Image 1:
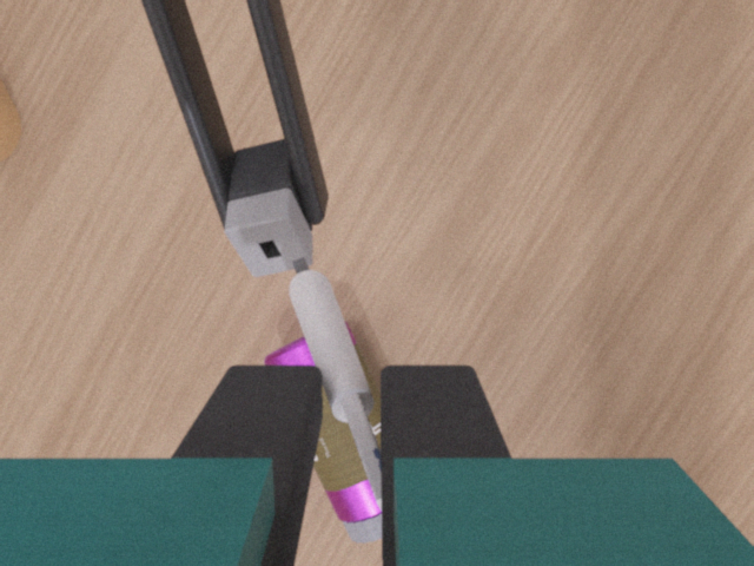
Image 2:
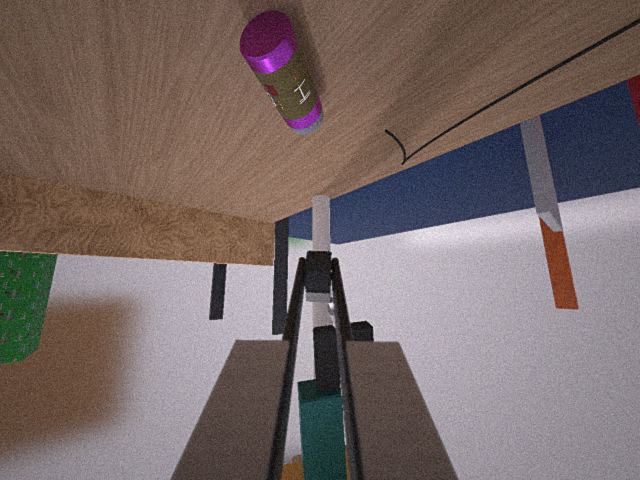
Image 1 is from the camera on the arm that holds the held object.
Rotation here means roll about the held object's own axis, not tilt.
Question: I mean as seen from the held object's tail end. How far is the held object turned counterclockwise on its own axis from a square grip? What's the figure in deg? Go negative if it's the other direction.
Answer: +11
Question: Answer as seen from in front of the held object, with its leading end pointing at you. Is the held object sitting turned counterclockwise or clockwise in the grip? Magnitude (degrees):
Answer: clockwise, 11°
